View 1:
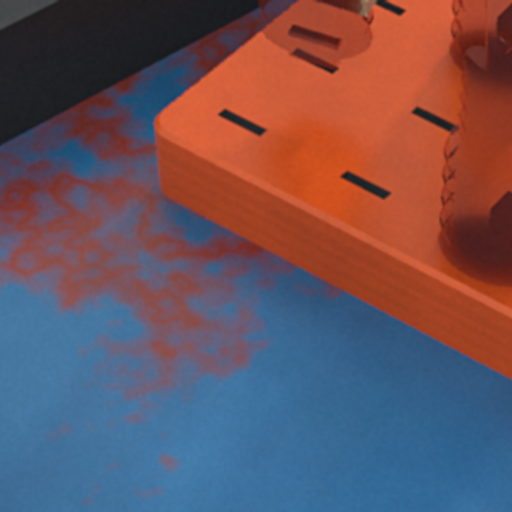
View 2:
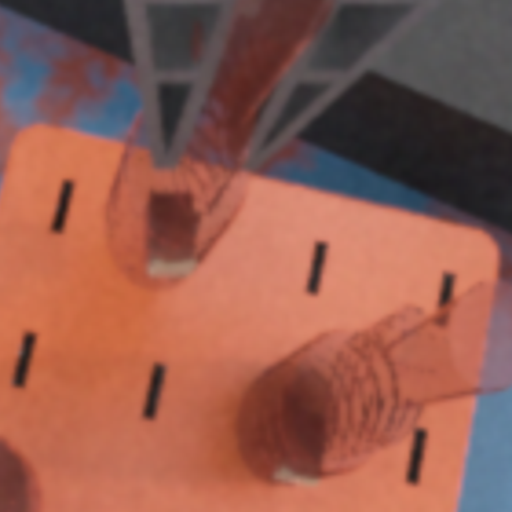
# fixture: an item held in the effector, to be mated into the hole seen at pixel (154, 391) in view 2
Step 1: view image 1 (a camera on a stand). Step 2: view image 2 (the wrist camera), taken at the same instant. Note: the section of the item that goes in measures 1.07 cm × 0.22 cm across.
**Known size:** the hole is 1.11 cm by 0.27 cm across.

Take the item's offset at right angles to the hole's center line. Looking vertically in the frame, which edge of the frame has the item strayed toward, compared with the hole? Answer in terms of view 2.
The top edge
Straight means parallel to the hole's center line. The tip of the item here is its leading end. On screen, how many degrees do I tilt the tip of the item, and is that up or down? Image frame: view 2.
2°, down
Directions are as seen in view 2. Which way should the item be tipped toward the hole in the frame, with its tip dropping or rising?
dropping
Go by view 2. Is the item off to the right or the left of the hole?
It's off to the left.
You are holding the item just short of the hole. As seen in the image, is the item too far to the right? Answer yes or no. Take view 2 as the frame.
No
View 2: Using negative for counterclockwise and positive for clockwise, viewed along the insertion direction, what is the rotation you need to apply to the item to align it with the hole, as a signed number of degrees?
+14°
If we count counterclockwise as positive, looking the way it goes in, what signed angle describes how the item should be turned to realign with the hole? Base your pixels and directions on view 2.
-14°
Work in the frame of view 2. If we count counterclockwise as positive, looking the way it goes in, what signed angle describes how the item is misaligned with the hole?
14°
